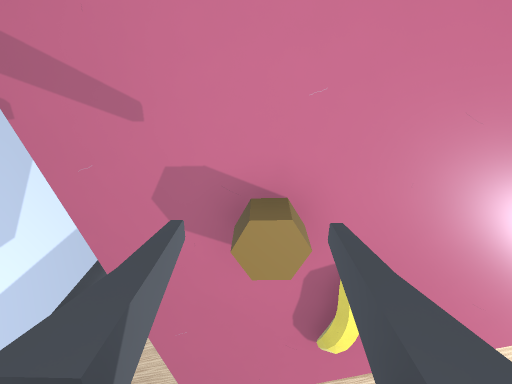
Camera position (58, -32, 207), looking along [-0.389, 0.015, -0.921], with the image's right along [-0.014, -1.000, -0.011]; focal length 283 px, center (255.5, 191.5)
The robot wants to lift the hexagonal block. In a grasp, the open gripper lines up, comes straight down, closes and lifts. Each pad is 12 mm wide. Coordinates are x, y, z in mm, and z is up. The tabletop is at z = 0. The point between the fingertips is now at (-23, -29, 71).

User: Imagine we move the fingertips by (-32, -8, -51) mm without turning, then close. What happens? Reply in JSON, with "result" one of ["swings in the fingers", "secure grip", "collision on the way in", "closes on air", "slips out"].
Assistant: {"result": "secure grip"}
